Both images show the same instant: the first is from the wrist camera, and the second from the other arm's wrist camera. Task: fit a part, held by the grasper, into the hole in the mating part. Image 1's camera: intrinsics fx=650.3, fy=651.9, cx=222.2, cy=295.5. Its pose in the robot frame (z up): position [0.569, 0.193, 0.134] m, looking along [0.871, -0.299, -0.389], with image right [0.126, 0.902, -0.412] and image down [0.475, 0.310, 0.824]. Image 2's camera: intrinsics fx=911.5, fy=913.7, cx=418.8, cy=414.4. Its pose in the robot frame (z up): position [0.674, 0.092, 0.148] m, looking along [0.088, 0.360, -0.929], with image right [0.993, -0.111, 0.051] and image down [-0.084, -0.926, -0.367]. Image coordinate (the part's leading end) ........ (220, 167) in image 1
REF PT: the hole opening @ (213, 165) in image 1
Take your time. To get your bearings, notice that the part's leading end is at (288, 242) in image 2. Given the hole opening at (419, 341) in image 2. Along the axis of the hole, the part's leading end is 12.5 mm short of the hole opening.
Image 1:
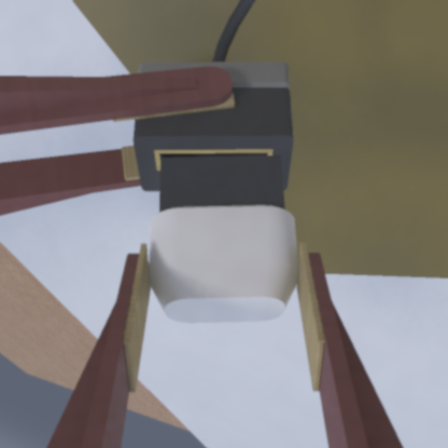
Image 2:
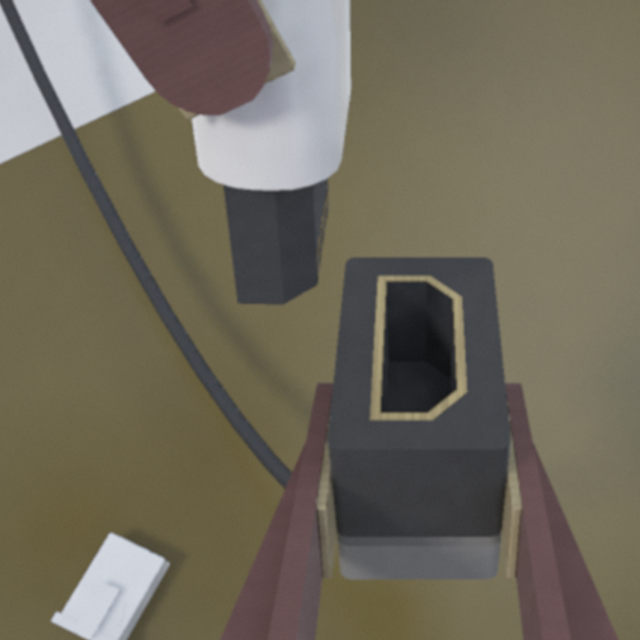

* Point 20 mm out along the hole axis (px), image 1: (213, 239)
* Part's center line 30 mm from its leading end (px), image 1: (224, 303)
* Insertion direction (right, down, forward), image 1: [0.00, -0.88, 0.48]
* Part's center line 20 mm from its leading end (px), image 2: (275, 57)
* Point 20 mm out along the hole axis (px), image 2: (419, 188)
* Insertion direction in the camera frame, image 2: [0.00, 0.72, 0.69]
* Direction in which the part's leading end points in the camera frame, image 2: [-0.04, 0.73, 0.68]
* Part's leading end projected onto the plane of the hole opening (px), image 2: (299, 333)
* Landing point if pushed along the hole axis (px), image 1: (220, 120)
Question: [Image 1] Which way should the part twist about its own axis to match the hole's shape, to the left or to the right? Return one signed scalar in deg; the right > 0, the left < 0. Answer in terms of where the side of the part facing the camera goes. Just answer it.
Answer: 0
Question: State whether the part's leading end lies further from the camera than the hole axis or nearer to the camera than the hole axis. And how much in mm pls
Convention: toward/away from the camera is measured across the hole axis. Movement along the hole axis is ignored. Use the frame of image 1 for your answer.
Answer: Nearer, 14.2 mm
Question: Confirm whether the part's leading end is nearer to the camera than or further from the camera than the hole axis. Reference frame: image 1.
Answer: Nearer
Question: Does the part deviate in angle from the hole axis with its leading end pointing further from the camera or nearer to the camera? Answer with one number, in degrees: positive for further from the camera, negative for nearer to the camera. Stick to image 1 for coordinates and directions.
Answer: -2
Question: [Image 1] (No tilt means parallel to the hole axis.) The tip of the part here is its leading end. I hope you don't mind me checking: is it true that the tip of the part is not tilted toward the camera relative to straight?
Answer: No
